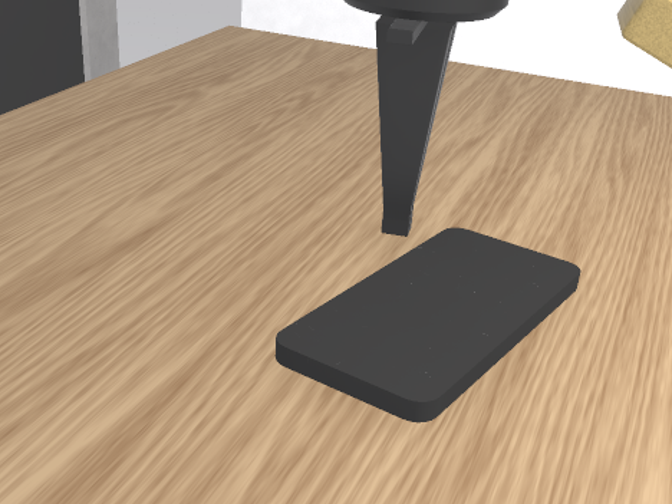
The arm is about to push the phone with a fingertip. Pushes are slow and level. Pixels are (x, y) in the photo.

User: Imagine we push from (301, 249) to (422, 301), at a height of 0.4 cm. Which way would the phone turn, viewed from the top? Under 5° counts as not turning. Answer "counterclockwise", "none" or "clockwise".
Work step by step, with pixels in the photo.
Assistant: In the photo, it goes mostly right.
The center of mass is at (440, 309).
The push's line passes through the center of mass.
Pushing right, through the center of mass, slides it with almost no turn.
Answer: none
